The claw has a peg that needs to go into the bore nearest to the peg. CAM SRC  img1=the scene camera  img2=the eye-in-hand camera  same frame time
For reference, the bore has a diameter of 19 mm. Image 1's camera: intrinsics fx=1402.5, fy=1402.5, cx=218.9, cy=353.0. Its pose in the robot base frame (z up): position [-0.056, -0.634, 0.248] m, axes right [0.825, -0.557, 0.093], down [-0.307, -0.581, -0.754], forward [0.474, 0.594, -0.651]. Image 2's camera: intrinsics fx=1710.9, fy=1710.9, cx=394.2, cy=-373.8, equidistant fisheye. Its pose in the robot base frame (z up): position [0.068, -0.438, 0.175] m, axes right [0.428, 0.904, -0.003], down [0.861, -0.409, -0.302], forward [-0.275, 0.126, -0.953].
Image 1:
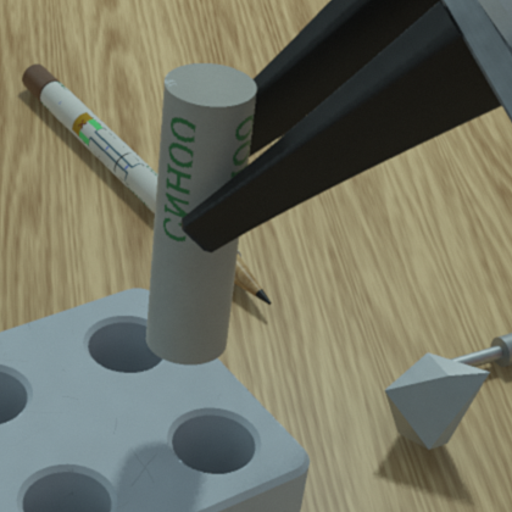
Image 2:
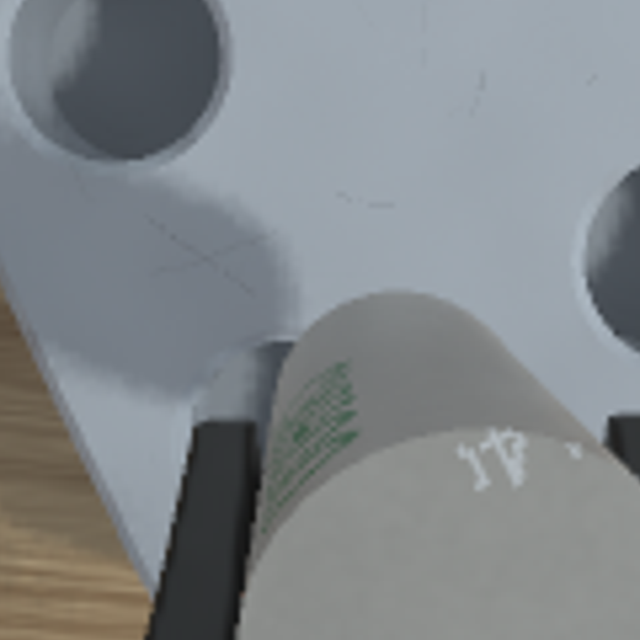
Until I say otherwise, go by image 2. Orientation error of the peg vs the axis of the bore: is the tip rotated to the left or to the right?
Left

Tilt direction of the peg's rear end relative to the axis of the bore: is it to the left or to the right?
Right

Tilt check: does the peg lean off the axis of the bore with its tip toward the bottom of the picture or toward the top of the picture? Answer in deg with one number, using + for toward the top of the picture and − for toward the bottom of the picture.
0

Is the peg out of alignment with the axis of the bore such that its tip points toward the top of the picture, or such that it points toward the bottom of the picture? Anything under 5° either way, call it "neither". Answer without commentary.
neither

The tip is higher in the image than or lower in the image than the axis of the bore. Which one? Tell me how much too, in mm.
Higher, 6.9 mm

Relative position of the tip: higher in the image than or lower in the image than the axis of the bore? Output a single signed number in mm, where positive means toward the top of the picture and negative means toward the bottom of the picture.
6.9
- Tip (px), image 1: (186, 339)
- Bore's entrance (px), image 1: (214, 440)
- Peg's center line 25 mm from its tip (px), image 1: (195, 244)
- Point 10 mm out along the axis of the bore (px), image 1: (218, 407)
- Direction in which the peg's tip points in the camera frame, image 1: [-0.09, 0.79, 0.61]
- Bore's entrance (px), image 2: (295, 448)
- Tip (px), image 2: (398, 410)
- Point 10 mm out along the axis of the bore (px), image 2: (287, 469)
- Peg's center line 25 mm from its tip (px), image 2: (418, 474)
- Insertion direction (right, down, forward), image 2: [0.00, 0.30, 0.95]
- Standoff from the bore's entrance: 22.6 mm
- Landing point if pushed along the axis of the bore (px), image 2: (398, 371)
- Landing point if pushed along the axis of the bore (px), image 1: (178, 414)

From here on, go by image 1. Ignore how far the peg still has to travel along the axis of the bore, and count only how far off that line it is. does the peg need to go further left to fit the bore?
no

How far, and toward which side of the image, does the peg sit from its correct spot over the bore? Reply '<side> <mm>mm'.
left 8.7mm
